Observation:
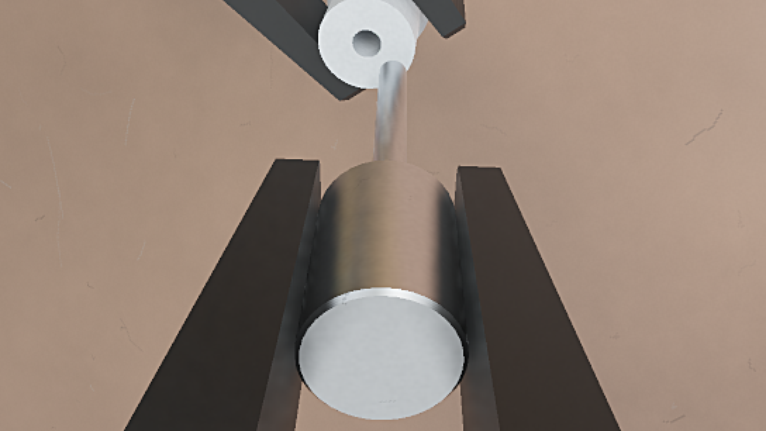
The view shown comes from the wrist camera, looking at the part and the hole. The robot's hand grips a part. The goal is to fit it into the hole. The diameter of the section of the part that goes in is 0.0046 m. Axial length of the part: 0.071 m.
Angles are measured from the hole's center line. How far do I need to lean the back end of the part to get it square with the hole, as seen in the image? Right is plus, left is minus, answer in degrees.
-4°

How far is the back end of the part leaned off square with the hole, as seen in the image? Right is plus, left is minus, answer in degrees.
4°

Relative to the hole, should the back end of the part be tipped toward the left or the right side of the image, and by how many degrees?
Toward the left side, 4 degrees

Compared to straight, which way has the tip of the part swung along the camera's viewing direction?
Away from the camera

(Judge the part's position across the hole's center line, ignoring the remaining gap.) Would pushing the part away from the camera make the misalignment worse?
Yes

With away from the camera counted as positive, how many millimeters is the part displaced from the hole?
2.1 mm

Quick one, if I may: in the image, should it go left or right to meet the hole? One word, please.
left

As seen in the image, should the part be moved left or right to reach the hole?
Left
